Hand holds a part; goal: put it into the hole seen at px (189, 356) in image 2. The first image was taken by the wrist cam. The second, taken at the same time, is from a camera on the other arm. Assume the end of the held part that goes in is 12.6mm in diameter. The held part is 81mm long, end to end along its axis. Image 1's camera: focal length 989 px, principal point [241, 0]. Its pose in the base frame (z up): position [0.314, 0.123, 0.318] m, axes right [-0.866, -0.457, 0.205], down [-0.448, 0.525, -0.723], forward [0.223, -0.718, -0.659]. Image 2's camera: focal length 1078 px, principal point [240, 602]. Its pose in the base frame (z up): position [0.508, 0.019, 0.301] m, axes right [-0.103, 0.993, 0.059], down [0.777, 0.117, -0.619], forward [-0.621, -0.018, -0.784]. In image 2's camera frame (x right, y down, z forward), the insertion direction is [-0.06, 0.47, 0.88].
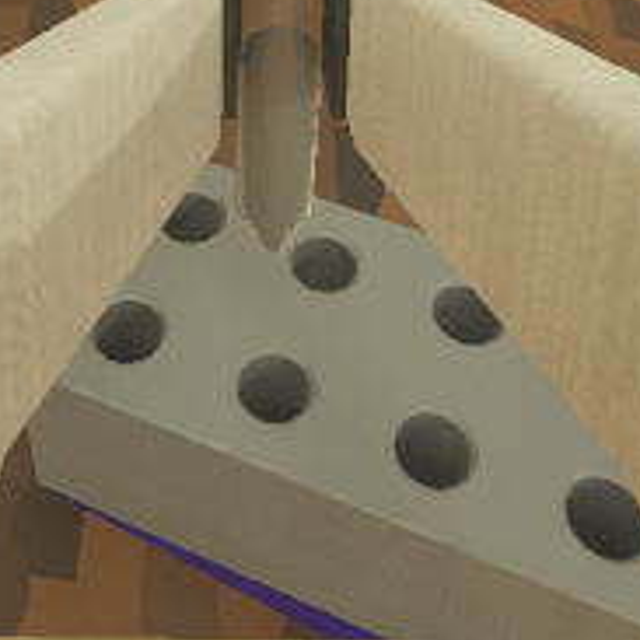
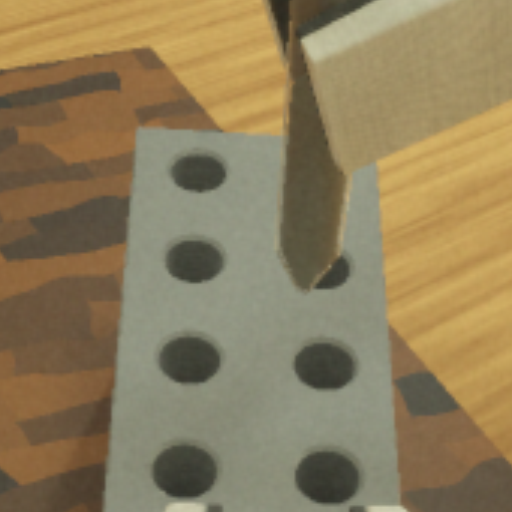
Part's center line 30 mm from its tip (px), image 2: [316, 166]
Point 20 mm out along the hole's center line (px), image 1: [334, 197]
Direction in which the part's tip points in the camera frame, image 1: [-0.01, 0.81, 0.58]
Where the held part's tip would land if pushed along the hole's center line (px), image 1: [262, 339]

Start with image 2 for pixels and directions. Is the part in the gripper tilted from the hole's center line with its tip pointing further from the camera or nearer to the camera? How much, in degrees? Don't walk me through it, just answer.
Further, 3.2 degrees

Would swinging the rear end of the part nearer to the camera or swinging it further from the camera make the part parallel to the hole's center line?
Further

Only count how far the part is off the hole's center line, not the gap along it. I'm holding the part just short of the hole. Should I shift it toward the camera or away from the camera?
I should shift it away from the camera.

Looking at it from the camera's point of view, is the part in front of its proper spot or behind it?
front
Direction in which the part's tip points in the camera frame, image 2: [-0.02, 0.43, 0.90]
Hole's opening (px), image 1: [324, 261]
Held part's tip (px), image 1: [272, 249]

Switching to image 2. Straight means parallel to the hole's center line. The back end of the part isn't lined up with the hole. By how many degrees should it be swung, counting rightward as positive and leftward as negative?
+1.7°

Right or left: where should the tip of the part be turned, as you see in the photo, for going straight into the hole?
left

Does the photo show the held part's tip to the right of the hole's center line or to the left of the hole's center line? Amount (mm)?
Right, 22 mm

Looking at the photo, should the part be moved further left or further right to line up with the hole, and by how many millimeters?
Further left, 22 mm
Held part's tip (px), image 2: [303, 287]
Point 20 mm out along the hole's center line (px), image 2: [191, 290]
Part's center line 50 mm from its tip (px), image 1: [281, 18]
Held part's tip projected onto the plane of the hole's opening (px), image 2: [289, 380]
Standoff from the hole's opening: 28 mm
